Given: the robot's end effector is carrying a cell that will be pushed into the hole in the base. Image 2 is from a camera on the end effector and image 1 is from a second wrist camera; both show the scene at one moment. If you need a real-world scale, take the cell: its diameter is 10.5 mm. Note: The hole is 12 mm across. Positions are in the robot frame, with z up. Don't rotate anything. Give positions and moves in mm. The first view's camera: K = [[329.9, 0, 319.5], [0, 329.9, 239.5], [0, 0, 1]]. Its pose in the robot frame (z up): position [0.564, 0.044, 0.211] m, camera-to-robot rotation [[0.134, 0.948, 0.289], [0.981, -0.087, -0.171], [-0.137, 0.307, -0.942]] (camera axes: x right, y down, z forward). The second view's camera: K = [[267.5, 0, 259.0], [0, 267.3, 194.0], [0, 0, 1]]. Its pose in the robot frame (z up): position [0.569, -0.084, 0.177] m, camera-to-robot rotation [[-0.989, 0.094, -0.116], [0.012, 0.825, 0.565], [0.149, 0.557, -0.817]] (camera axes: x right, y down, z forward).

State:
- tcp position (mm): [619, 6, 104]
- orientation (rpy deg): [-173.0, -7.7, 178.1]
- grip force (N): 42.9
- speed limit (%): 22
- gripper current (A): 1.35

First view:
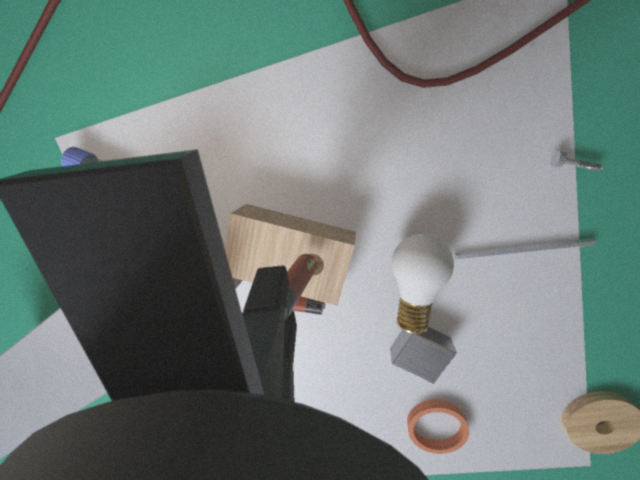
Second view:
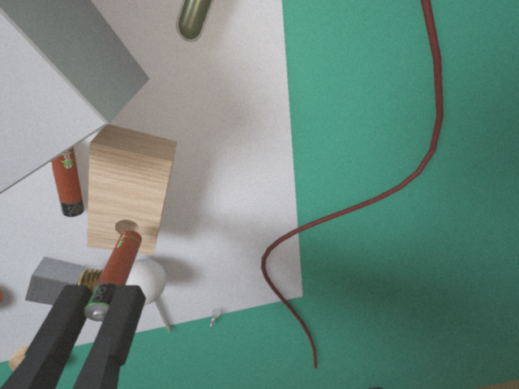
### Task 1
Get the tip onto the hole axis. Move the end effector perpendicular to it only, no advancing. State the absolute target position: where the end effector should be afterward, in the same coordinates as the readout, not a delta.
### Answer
[623, 6, 104]
